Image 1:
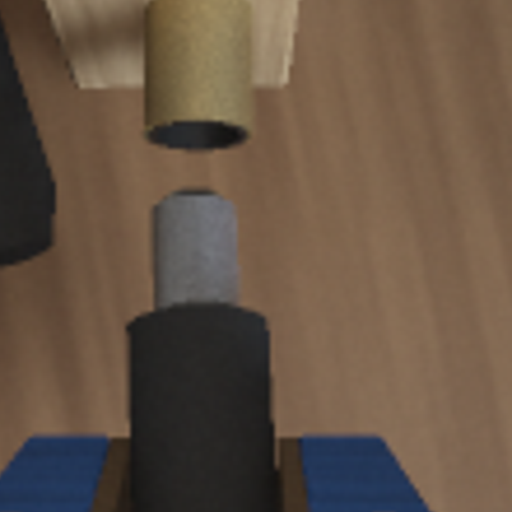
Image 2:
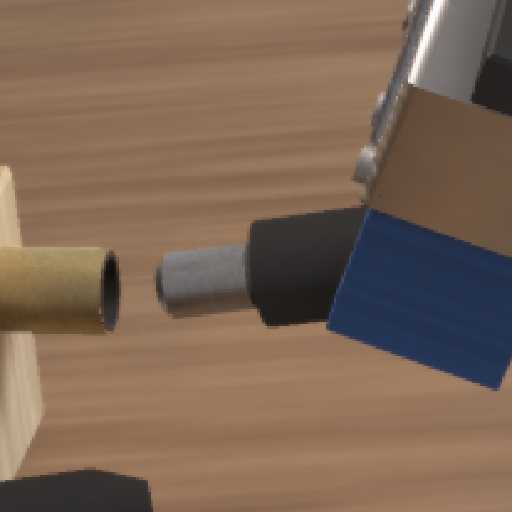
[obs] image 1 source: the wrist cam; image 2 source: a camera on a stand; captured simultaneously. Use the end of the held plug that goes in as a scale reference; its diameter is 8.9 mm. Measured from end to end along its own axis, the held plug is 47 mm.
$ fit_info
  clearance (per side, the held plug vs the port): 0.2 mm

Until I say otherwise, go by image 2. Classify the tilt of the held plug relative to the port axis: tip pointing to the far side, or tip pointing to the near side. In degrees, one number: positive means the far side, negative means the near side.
2
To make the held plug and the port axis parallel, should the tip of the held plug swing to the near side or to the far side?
near side
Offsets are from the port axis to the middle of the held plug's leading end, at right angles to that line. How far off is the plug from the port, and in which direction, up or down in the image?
0.7 mm up
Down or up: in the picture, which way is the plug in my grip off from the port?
up
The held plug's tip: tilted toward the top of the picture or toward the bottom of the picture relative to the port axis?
down
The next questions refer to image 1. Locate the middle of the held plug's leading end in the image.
(192, 199)
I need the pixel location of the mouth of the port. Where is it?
(198, 135)
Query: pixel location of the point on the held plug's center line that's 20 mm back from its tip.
(199, 382)
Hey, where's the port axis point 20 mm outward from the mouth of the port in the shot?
(197, 318)
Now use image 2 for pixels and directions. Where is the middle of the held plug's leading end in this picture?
(161, 287)
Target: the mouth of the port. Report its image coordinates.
(110, 291)
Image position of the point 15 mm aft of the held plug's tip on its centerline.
(269, 273)
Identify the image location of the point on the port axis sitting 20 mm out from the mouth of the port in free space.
(255, 294)
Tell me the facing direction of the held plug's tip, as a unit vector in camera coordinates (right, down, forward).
[-0.94, 0.15, 0.30]
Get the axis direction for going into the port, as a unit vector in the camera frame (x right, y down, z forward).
[-0.96, 0.00, 0.28]
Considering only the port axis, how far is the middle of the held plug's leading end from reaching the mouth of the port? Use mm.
7.4 mm
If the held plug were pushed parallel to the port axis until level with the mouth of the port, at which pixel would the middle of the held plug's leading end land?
(108, 286)
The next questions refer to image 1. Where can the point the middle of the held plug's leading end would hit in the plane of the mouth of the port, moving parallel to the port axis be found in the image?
(193, 133)
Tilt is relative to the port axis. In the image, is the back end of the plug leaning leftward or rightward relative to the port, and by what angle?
Rightward, 2°
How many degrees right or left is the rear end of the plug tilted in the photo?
2° right.
